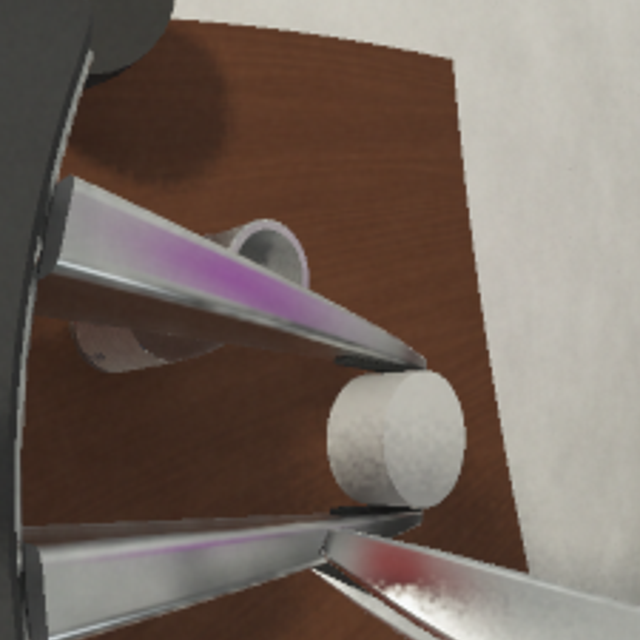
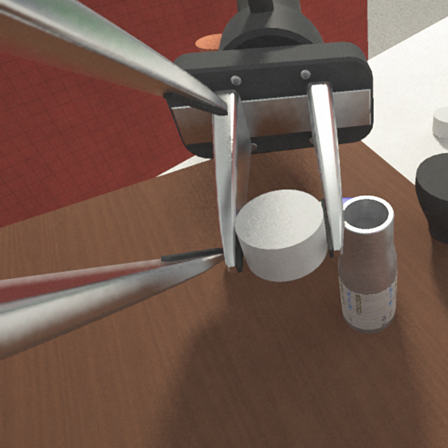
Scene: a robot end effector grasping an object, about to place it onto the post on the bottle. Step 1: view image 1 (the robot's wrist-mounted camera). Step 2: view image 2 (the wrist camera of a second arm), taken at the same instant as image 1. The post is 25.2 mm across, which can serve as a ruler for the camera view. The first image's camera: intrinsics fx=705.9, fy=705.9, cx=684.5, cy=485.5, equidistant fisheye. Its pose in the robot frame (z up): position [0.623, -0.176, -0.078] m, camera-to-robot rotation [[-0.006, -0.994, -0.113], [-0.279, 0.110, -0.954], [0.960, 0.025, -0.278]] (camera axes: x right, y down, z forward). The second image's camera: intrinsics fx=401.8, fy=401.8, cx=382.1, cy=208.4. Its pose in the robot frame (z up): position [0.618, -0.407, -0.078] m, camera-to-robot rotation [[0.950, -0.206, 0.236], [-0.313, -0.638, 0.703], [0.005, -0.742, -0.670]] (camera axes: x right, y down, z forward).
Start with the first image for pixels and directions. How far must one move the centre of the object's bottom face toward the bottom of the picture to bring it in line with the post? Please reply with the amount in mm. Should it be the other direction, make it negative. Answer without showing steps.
-38.7
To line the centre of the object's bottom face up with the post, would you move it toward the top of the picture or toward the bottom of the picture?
Up
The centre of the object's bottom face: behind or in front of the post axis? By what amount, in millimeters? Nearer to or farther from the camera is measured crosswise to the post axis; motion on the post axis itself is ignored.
17.6 mm behind
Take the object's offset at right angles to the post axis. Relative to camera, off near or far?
Far
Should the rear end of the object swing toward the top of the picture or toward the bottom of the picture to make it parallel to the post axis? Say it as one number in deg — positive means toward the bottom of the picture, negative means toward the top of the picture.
0
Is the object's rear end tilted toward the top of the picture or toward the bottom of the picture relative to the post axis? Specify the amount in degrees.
0°
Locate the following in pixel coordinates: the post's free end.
(270, 275)
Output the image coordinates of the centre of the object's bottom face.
(370, 439)
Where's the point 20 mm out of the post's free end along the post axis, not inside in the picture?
(333, 261)
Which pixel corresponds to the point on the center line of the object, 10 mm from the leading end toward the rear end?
(403, 439)
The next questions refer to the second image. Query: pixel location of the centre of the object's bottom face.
(287, 250)
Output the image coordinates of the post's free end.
(366, 213)
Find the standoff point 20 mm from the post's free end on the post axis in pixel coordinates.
(365, 178)
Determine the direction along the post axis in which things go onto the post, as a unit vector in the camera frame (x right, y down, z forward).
[-0.01, 0.74, 0.67]
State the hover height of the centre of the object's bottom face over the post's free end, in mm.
11.0
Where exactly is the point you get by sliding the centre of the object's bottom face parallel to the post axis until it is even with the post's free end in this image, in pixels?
(291, 269)
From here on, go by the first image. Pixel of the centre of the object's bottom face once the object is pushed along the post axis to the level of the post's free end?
(337, 439)
